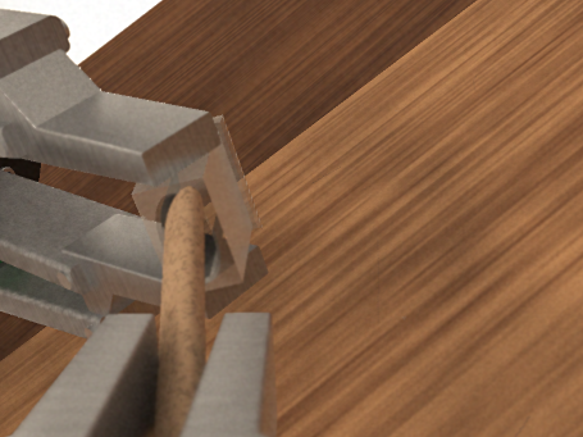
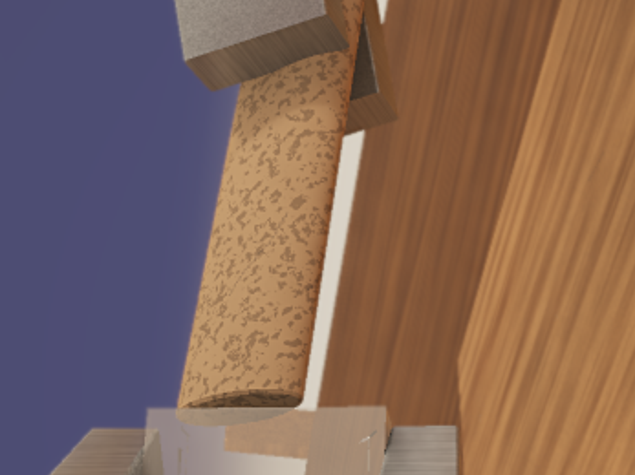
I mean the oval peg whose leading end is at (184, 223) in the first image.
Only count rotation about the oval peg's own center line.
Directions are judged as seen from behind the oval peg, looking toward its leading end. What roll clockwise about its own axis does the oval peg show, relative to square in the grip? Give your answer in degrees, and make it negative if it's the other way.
15
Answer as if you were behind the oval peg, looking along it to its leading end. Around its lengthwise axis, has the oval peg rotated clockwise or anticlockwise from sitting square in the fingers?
clockwise
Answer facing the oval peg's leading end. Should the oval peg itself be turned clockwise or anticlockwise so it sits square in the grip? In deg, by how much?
clockwise, 15°
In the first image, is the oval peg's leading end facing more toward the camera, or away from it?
away
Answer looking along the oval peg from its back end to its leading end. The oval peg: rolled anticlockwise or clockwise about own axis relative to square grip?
clockwise
